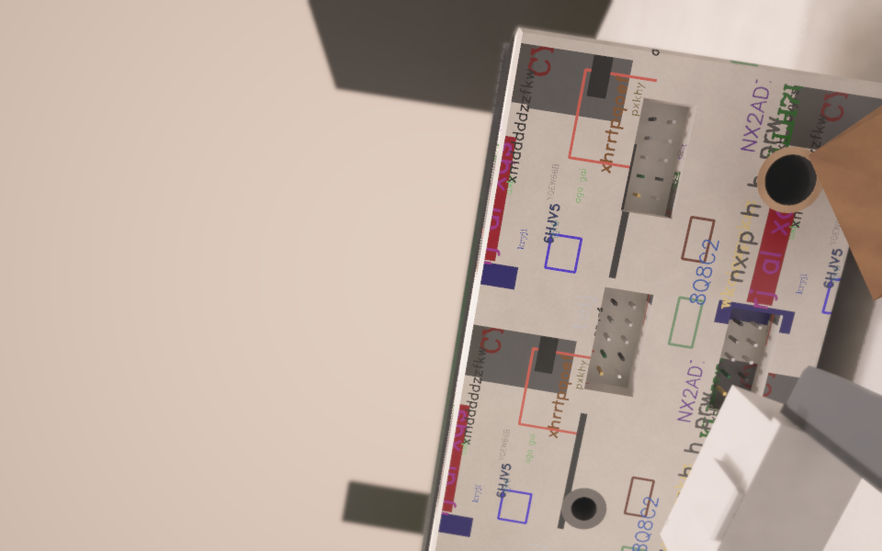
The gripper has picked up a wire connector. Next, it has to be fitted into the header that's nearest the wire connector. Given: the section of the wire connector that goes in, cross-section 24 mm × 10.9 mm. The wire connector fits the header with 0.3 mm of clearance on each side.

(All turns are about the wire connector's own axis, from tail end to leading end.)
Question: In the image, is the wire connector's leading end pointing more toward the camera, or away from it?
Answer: Away
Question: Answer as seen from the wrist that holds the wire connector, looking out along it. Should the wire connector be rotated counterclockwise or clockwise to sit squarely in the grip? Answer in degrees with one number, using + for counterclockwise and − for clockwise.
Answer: 0
